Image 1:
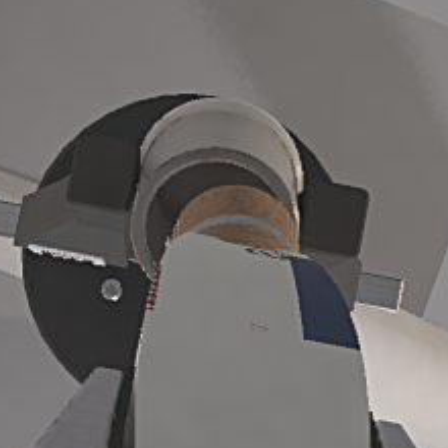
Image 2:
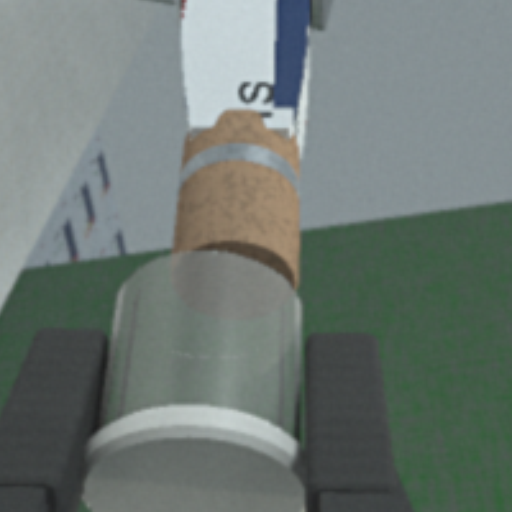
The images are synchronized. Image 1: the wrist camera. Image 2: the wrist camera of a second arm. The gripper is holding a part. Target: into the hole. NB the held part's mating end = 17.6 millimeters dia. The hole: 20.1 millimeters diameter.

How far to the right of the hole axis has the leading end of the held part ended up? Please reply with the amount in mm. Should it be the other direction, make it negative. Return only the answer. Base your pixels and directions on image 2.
3.0

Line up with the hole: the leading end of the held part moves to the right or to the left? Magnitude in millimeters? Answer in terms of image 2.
3.0 mm left

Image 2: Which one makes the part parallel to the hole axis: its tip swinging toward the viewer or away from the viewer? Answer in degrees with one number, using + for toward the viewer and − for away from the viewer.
0
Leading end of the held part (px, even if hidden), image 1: (235, 243)
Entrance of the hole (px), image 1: (214, 230)
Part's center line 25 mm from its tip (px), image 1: (233, 309)
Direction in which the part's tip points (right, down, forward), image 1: [-0.02, -0.34, 0.94]
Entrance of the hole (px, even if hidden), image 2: (209, 309)
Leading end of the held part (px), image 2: (233, 282)
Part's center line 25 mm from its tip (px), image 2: (241, 155)
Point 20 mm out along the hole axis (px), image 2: (217, 201)
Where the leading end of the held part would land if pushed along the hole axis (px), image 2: (232, 311)
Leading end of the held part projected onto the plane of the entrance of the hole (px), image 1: (235, 232)
